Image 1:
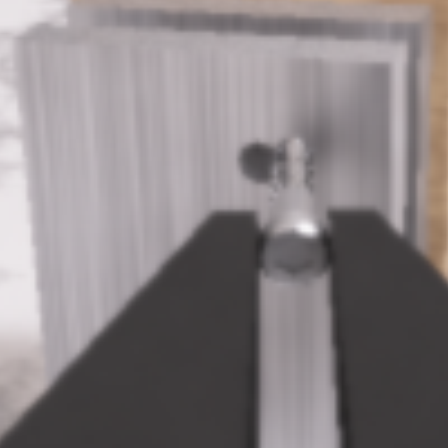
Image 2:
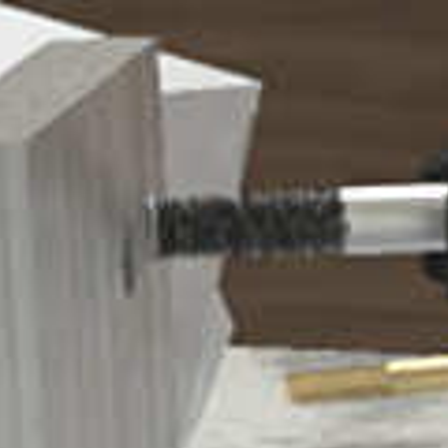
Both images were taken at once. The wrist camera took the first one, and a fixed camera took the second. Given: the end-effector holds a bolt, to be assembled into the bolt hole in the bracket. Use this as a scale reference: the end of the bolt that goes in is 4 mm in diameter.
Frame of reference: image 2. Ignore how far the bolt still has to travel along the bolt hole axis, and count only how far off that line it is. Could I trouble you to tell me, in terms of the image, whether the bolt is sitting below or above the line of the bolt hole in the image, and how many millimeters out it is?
Above, 1.9 mm
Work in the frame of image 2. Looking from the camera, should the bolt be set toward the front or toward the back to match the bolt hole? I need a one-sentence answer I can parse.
It should be set toward the front.
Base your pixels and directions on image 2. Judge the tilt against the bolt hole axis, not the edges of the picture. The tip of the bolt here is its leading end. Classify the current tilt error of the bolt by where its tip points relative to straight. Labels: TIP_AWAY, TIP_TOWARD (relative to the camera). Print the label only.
TIP_TOWARD
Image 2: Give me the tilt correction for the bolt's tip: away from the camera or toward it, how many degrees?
Away from the camera, 16°
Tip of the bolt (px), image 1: [291, 156]
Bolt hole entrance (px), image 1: [259, 162]
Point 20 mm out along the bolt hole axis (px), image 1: [195, 243]
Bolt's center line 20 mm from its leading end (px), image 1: [293, 245]
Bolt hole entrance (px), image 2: [128, 261]
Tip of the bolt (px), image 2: [149, 229]
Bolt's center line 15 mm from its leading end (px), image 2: [398, 219]
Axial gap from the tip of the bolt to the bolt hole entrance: 0.6 mm
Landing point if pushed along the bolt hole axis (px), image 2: [138, 229]
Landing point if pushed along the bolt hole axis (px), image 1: [293, 154]
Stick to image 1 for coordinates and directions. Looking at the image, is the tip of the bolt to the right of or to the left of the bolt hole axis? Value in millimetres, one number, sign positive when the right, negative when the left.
3.5
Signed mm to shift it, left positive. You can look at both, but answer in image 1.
3.5 mm
